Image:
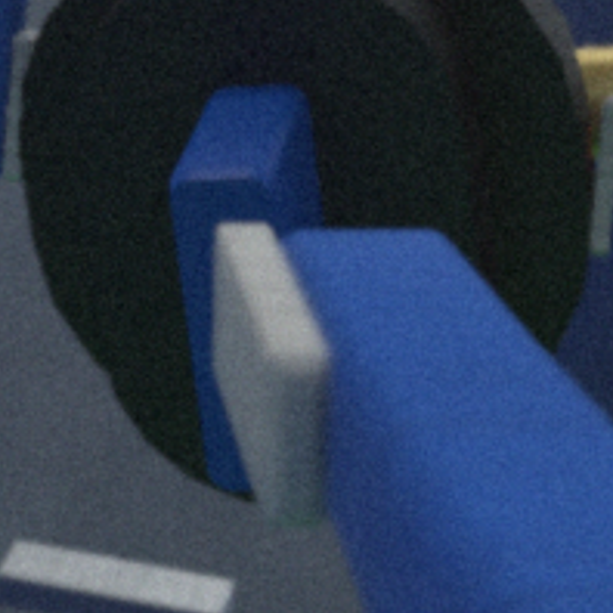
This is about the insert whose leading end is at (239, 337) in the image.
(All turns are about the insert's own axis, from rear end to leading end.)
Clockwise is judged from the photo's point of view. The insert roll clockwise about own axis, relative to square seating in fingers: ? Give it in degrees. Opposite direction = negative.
-10

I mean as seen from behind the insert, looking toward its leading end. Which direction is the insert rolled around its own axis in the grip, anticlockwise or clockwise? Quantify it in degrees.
Clockwise, 10°
